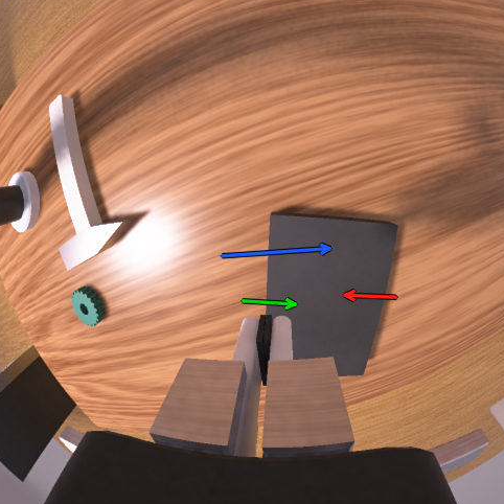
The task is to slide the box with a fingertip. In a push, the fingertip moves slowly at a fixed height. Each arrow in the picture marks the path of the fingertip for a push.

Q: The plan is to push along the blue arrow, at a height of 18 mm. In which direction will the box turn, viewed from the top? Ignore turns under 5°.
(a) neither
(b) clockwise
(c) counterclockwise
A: b

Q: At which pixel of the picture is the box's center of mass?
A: (324, 305)

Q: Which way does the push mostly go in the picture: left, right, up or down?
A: right
